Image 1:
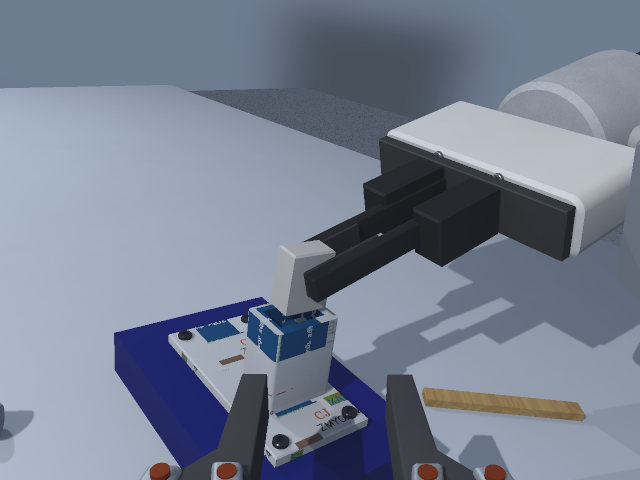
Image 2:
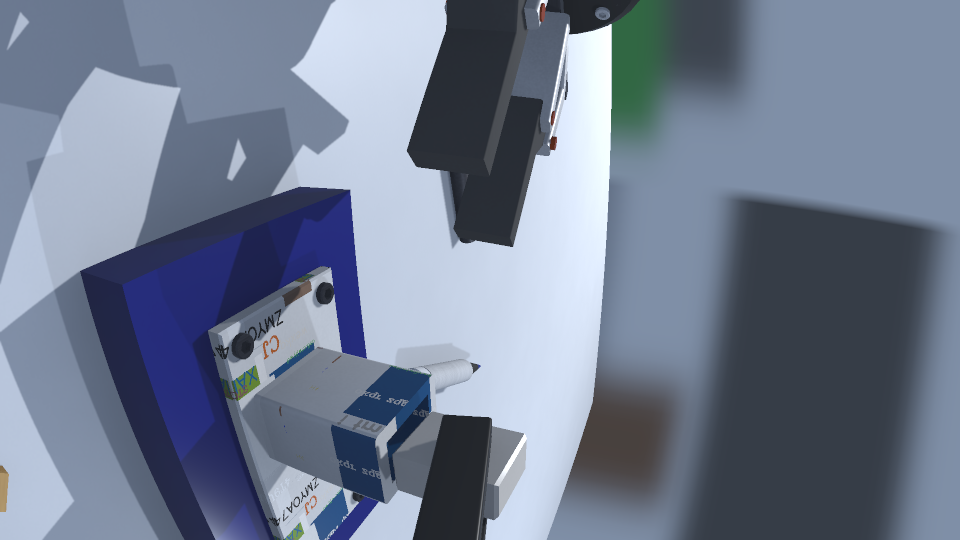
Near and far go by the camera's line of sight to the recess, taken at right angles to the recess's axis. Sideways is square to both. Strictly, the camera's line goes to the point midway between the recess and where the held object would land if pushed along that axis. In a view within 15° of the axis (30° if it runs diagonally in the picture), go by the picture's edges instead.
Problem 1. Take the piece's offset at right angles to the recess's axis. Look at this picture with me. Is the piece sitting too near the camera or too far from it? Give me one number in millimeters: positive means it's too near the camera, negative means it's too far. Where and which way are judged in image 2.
+1.0 mm
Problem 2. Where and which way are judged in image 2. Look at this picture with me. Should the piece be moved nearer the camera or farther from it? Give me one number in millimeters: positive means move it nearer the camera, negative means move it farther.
-1.0 mm
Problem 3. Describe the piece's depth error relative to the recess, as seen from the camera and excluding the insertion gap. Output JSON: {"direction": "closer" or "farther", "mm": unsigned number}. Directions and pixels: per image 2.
{"direction": "closer", "mm": 1.0}
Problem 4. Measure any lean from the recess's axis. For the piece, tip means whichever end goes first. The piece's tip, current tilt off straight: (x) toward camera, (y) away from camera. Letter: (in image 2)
y
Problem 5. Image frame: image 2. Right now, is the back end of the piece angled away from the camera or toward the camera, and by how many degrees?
Toward the camera, 2 degrees
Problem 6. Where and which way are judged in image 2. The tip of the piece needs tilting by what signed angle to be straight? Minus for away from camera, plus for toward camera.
+2°
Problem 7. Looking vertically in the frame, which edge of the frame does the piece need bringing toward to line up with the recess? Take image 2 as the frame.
The top edge
